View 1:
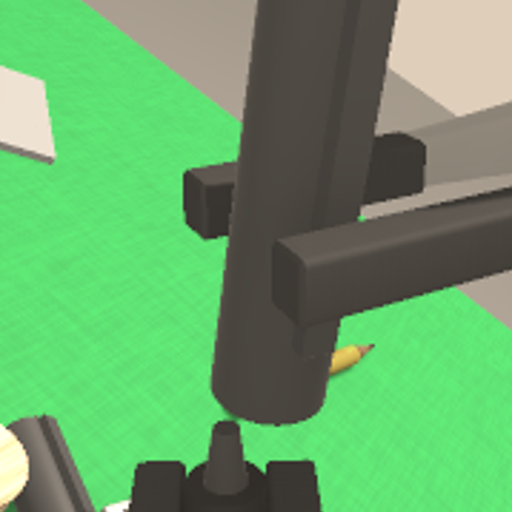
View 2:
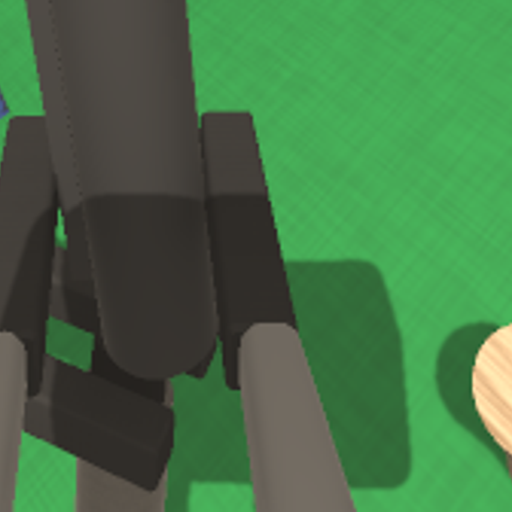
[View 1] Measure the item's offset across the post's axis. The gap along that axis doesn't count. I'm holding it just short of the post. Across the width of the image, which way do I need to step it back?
To the left.
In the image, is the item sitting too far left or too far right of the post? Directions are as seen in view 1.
Right
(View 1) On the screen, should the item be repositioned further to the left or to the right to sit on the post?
It should be repositioned further to the left.
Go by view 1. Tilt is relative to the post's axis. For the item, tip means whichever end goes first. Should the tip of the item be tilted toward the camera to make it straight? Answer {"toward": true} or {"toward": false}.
{"toward": true}
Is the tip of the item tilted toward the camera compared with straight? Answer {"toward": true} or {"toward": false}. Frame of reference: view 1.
{"toward": false}
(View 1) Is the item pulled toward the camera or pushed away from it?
pushed
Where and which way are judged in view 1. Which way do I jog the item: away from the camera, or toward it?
toward
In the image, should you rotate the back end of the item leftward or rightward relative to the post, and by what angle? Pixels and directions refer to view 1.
Leftward, 6.0°
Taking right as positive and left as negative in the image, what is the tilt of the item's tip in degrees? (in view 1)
-6.0°
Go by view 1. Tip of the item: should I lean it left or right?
Right.
